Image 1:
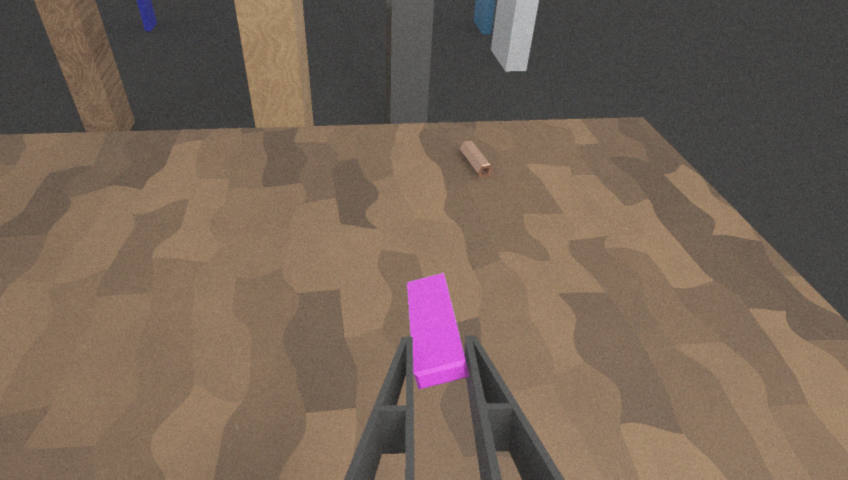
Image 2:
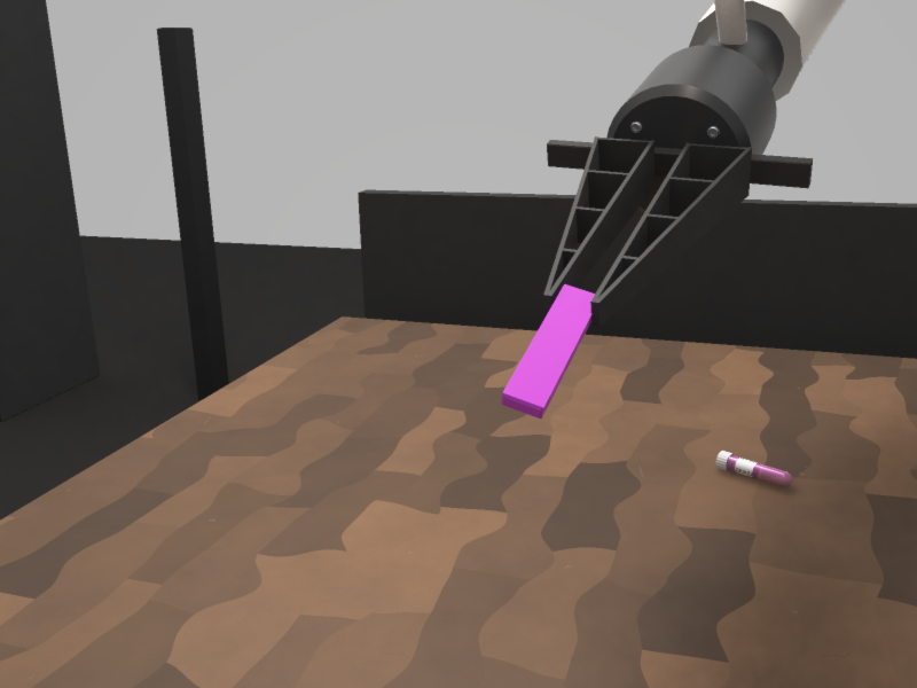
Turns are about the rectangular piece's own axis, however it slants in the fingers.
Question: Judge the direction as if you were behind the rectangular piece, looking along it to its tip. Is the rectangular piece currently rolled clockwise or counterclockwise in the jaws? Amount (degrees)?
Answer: 14.0° counterclockwise
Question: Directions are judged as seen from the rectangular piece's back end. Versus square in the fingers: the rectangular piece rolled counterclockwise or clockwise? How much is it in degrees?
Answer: 14.0° counterclockwise
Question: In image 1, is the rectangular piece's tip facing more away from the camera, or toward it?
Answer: away
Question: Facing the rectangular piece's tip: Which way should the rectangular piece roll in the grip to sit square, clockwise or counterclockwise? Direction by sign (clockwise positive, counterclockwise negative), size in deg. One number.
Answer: -14.0
